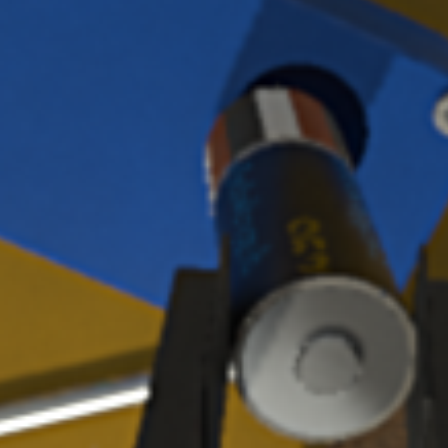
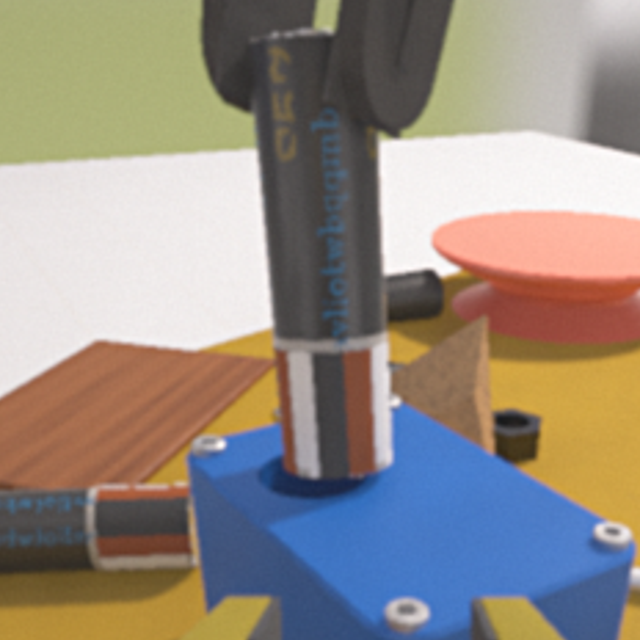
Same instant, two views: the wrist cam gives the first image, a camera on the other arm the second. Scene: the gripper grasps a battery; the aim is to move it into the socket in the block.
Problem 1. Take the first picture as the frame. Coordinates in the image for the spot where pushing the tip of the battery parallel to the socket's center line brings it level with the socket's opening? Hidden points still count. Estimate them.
[274, 150]
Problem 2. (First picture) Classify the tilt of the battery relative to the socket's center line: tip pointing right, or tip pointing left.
left
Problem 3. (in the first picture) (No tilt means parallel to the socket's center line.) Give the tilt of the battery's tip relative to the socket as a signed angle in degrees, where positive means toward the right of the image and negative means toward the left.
-7°
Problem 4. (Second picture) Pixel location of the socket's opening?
[313, 473]
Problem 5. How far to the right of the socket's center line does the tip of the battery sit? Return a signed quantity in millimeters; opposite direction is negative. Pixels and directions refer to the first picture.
-3.9
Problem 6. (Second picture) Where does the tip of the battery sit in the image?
[337, 463]
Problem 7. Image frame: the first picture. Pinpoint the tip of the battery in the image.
[273, 152]
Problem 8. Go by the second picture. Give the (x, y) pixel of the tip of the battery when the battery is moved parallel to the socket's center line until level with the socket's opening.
[338, 472]
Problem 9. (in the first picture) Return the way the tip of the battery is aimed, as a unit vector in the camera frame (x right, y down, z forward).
[-0.12, -0.43, 0.90]
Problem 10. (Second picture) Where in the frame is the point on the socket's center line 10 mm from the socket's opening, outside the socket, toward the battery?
[311, 425]
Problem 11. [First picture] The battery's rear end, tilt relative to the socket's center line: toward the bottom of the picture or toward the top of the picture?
down
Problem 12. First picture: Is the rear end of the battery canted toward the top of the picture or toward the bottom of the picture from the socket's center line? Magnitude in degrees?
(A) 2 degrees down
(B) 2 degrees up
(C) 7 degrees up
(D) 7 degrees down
D
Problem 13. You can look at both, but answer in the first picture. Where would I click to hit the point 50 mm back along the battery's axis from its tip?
[307, 288]
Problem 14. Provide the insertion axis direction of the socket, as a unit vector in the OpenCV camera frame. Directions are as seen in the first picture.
[0.01, -0.31, 0.95]
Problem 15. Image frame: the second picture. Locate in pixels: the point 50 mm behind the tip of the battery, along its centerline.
[320, 179]
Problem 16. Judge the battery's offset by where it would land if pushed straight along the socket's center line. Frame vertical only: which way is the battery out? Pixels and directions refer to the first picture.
Toward the bottom
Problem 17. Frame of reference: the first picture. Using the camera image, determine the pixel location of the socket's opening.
[299, 132]
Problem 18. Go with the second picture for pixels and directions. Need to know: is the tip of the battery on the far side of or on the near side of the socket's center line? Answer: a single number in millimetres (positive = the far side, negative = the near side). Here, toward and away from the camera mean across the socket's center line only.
0.1
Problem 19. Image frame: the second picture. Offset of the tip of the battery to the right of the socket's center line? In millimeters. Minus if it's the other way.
4.8
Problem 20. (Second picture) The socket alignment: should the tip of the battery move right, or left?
left
